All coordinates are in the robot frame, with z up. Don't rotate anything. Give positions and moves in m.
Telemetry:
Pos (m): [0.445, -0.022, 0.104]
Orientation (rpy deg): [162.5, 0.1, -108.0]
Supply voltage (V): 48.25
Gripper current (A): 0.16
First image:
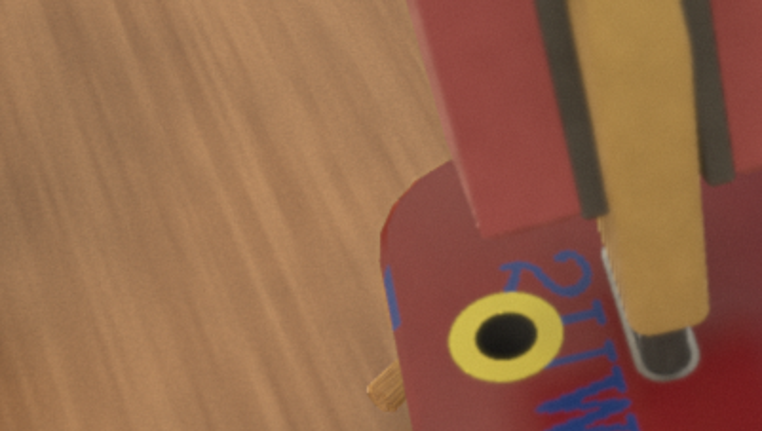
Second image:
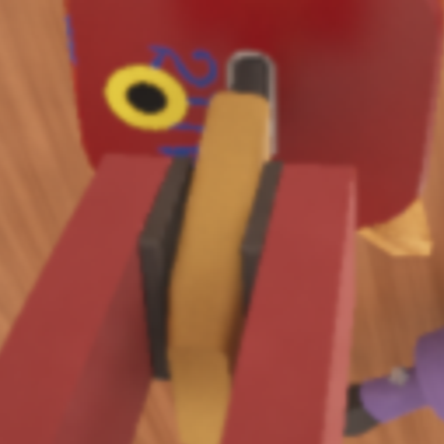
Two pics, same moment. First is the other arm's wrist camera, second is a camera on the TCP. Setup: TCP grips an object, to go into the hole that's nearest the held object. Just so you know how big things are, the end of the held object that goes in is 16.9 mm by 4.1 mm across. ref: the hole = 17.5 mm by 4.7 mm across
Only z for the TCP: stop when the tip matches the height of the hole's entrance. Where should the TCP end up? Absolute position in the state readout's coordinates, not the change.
[0.445, -0.022, 0.104]

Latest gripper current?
0.16 A
